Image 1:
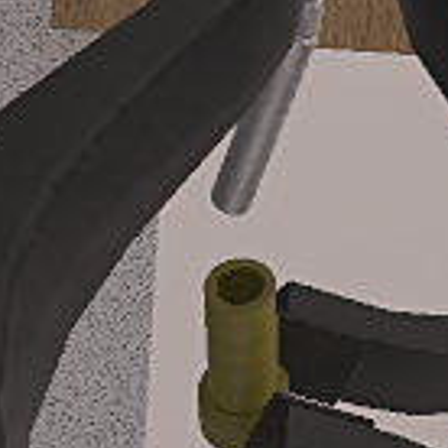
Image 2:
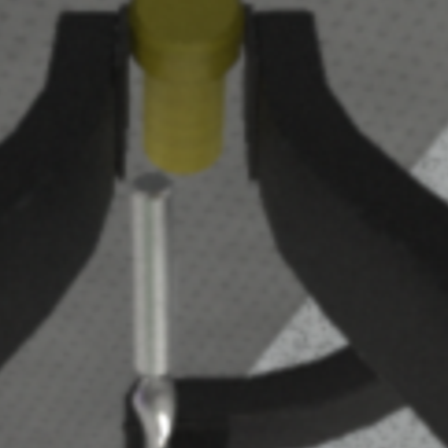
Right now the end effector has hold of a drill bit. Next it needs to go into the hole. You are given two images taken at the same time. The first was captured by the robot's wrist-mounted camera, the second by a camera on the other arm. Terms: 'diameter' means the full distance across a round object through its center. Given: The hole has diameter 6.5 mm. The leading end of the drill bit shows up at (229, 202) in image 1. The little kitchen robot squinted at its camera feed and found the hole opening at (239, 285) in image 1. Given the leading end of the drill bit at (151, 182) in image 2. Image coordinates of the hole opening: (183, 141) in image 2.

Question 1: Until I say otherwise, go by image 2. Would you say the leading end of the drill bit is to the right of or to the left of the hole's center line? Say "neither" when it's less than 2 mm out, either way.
left
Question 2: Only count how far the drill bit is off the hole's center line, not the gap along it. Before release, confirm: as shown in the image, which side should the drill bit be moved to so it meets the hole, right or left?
Right
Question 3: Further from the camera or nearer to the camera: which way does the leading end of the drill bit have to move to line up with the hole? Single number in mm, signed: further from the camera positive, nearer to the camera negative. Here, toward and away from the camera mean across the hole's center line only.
-1.3
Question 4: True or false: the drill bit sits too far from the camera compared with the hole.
True
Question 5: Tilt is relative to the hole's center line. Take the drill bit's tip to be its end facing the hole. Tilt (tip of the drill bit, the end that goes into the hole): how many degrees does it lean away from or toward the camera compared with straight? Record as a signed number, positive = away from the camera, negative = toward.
19°
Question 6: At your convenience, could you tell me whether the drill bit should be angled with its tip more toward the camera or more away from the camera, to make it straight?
Toward
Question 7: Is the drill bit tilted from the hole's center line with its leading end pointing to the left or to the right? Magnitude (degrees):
left, 1°
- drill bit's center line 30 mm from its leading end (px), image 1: (301, 21)
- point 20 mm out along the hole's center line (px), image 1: (235, 162)
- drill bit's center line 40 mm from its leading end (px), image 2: (154, 426)
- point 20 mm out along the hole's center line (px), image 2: (181, 235)
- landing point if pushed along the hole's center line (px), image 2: (151, 132)
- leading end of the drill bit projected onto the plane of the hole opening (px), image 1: (231, 263)
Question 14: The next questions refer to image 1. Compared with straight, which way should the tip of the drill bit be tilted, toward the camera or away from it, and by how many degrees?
Toward the camera, 2°
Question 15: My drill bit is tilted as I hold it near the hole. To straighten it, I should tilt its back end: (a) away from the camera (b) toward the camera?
a
